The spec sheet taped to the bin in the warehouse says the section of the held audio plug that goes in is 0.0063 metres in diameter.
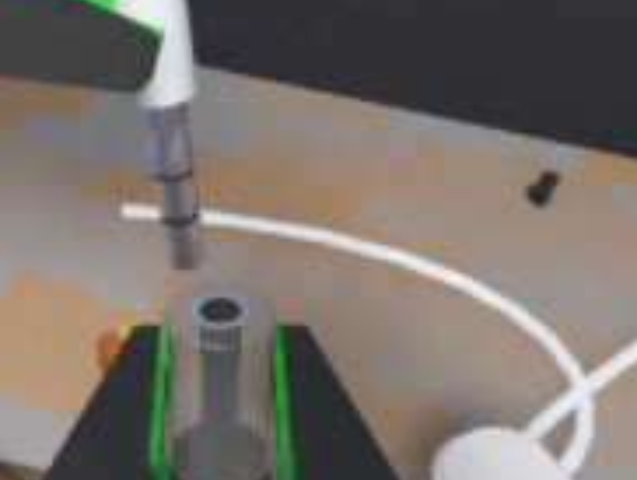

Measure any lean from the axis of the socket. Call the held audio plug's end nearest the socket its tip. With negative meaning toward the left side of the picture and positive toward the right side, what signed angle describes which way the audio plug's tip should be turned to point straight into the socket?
-6°
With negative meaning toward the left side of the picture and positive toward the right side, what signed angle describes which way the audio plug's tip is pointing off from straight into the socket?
+6°
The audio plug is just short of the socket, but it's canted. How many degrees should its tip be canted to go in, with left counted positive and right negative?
+6°
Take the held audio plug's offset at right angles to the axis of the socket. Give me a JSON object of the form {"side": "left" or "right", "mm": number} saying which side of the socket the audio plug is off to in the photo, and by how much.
{"side": "left", "mm": 5.4}
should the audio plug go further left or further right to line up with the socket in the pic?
further right
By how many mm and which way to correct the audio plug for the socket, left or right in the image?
5.4 mm right
